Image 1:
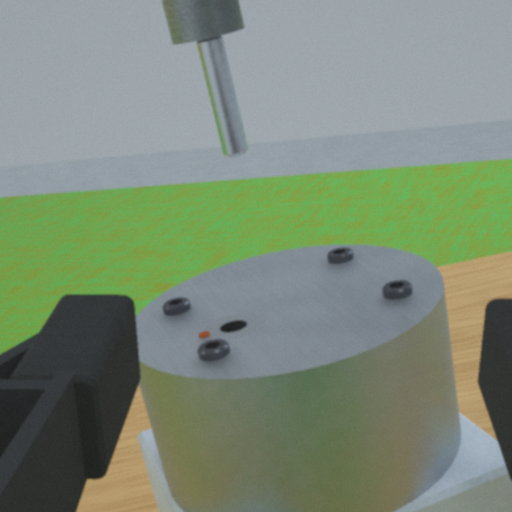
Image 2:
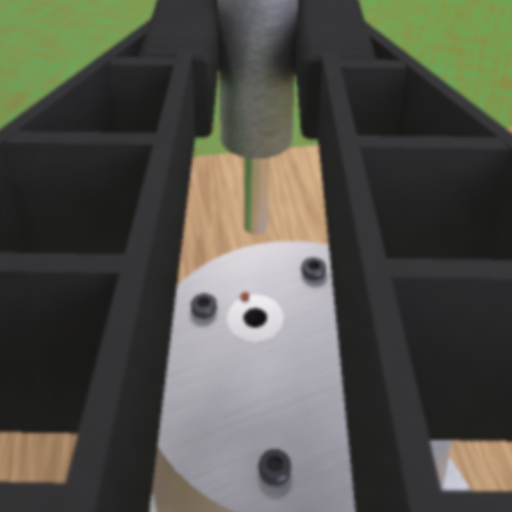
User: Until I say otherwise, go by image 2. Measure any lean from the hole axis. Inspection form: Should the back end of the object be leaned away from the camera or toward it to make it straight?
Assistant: The back end should be leaned 2° toward the camera.
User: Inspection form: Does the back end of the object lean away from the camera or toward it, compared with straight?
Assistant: The back end leans 2° away from the camera.
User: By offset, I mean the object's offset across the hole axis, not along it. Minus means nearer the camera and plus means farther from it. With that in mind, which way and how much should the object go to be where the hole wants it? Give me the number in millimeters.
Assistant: +6.5 mm
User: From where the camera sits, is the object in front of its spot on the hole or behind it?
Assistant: in front
